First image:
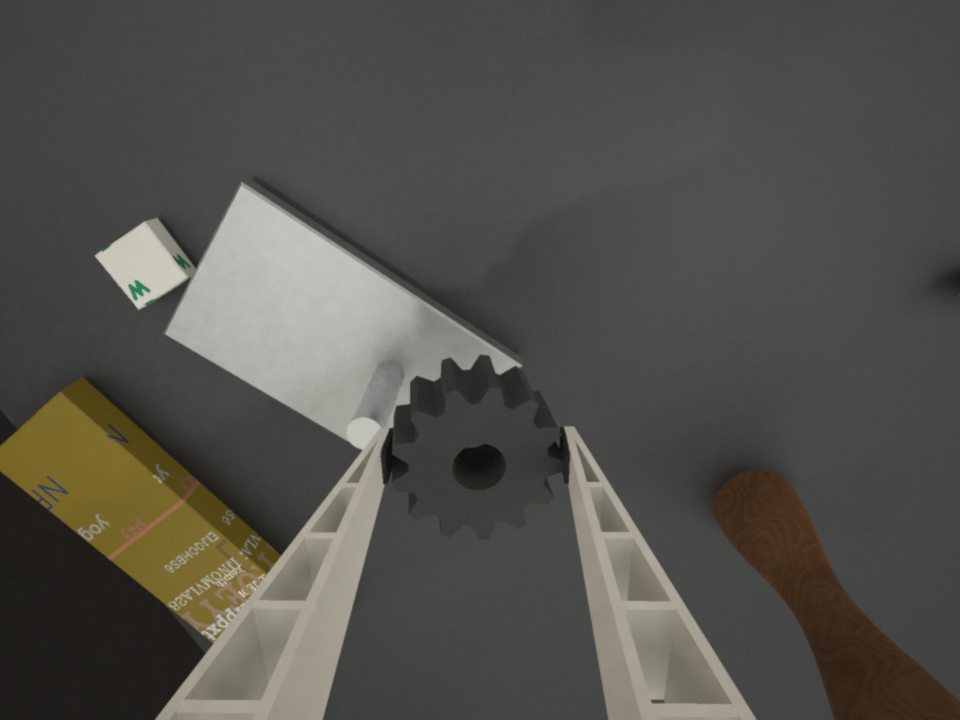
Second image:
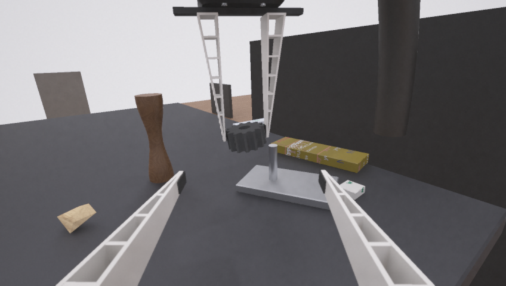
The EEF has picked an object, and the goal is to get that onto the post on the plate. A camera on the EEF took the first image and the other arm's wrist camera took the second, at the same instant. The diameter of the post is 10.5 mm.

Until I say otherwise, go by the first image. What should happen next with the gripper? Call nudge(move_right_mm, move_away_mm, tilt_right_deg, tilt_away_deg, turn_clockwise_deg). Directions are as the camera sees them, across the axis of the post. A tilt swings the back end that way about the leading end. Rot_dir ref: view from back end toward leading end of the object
nudge(-28.3, 13.1, -7, 3, 0)
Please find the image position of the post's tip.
[364, 433]
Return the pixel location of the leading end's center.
[470, 426]
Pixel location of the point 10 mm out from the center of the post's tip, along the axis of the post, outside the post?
[357, 451]
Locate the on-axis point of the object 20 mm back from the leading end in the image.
[478, 464]
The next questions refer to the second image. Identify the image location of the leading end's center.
[247, 145]
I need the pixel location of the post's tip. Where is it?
[272, 145]
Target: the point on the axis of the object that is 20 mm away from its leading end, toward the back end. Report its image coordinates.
[244, 128]
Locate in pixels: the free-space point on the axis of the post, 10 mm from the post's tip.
[272, 137]
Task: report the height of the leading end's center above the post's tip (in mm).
4.9 mm
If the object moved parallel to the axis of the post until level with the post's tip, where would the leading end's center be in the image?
[247, 149]
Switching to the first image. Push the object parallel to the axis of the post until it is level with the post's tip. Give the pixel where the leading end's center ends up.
[471, 418]
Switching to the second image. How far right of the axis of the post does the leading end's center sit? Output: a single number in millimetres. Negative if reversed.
-29.0
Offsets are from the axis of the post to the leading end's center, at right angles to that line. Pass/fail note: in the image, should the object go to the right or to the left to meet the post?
To the right
